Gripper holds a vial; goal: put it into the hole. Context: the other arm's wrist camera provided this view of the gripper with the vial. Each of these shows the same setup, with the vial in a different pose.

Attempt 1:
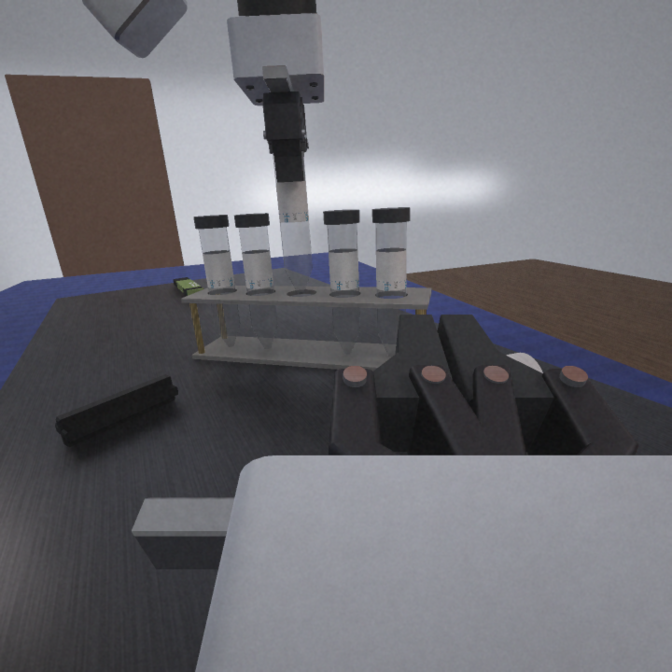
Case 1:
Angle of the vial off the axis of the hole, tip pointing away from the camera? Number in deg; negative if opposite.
0
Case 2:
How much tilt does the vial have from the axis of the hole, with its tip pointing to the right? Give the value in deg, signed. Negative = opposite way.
0
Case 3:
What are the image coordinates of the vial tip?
(300, 293)
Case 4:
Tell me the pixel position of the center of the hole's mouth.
(301, 293)

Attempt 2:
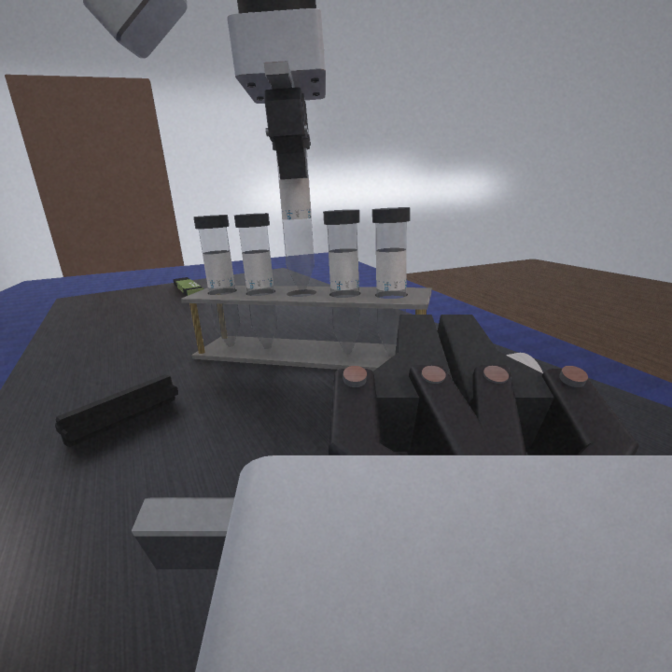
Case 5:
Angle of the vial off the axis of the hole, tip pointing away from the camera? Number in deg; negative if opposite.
0
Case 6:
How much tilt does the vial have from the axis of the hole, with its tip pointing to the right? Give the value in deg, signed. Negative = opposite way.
0
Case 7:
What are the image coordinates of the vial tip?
(302, 290)
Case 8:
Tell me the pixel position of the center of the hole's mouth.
(301, 293)

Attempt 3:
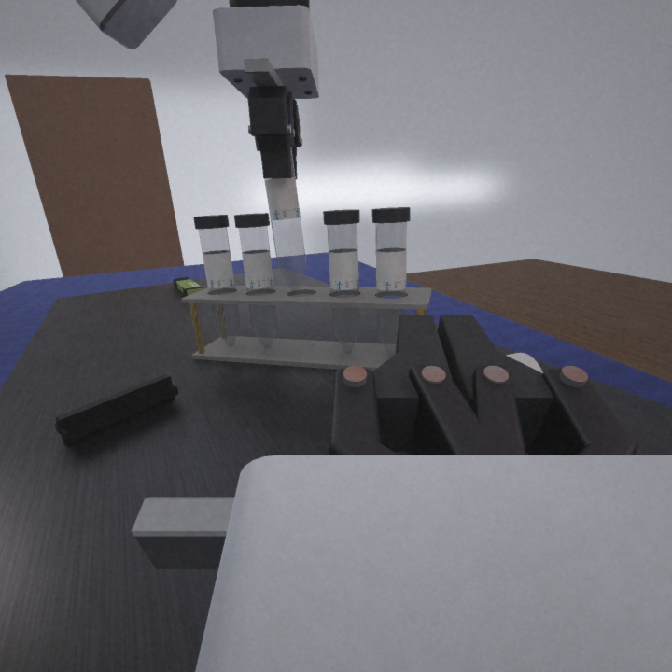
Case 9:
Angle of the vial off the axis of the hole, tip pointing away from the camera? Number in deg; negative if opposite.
-1
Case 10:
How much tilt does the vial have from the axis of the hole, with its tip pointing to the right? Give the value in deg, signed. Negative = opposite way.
+3
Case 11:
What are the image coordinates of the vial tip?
(295, 291)
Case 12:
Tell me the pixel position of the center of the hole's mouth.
(301, 293)

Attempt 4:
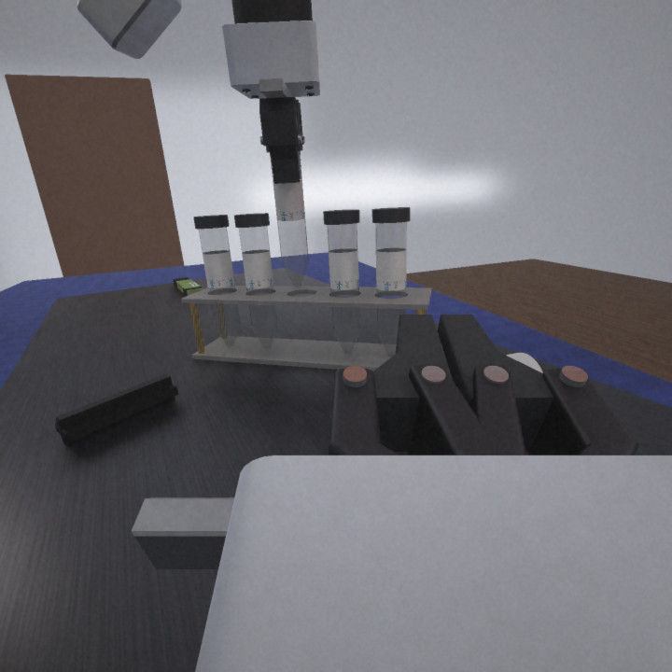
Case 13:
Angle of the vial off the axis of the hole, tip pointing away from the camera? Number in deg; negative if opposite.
+6
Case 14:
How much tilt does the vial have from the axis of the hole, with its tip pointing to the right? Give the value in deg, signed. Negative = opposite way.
0
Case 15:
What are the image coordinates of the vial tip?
(297, 286)
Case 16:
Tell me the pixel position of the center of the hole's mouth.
(301, 293)

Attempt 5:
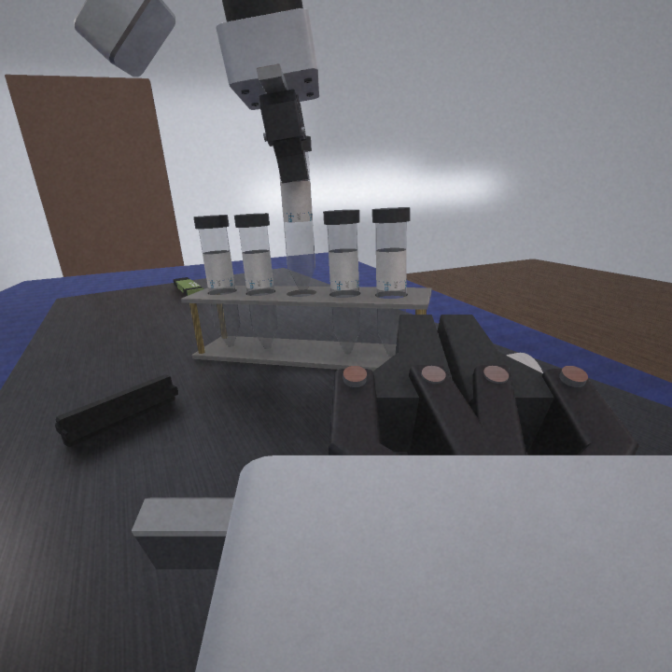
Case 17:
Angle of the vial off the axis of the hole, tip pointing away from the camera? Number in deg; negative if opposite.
+2
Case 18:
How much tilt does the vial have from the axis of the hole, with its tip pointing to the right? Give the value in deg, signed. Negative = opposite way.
0
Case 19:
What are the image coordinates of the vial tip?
(303, 291)
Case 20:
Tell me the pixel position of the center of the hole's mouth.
(301, 293)
